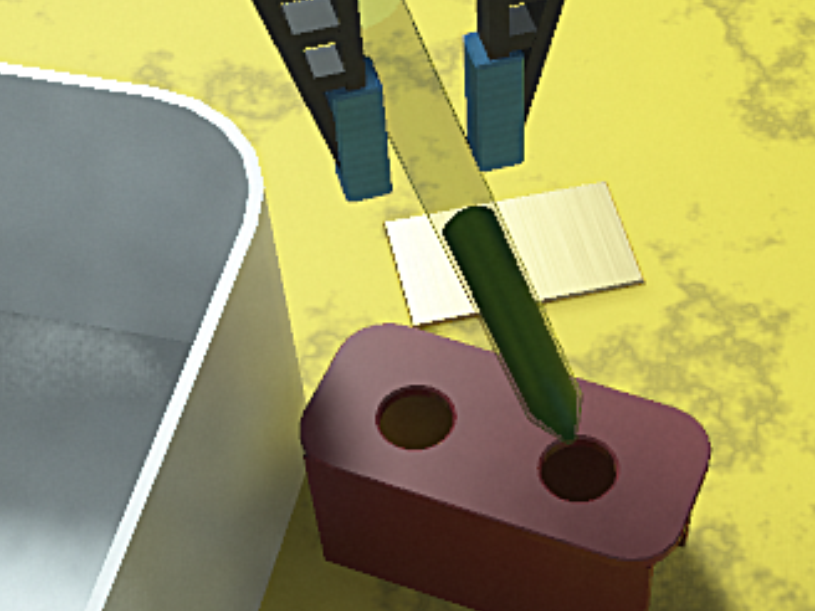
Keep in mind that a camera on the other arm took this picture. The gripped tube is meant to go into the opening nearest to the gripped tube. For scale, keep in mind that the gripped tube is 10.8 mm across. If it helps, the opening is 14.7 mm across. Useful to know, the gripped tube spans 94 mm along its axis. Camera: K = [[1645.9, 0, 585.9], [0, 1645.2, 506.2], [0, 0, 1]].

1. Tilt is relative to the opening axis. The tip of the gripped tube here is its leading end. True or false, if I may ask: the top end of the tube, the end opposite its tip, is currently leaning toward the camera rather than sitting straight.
False

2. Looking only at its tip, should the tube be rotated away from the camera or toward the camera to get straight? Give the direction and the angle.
Away from the camera, 7°

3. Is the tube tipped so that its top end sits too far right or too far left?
left

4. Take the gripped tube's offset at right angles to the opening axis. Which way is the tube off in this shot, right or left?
It's off to the left.

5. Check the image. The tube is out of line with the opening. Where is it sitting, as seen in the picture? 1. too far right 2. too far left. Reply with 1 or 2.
2

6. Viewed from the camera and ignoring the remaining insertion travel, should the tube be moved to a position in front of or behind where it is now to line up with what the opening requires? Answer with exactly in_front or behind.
behind

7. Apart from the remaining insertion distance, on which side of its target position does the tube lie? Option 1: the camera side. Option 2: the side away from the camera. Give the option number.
1

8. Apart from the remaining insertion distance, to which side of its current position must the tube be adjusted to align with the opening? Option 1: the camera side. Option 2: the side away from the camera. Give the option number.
2
